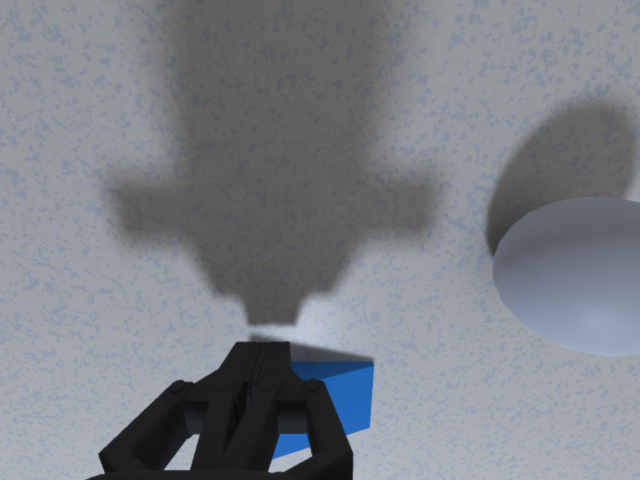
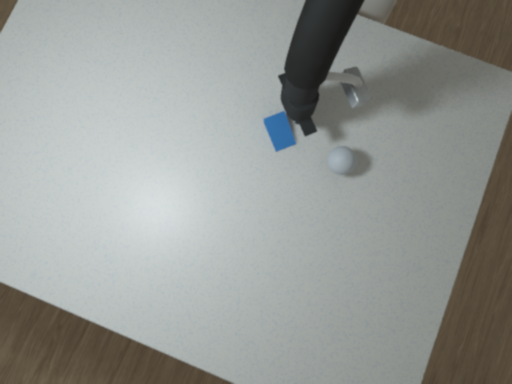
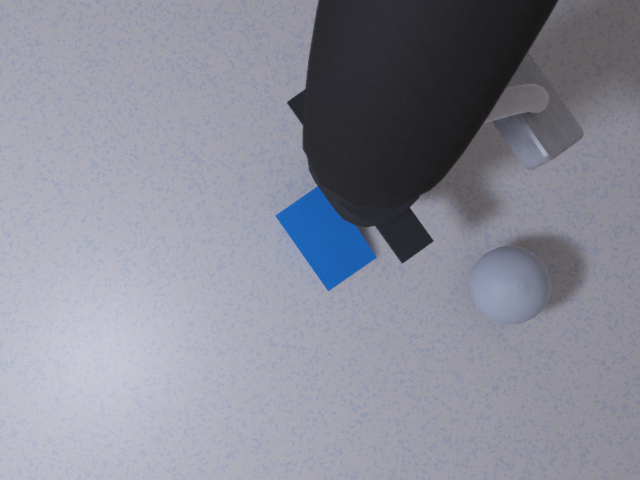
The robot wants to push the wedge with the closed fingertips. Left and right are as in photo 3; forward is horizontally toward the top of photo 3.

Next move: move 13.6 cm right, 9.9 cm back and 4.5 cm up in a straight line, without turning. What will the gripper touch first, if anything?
The ball
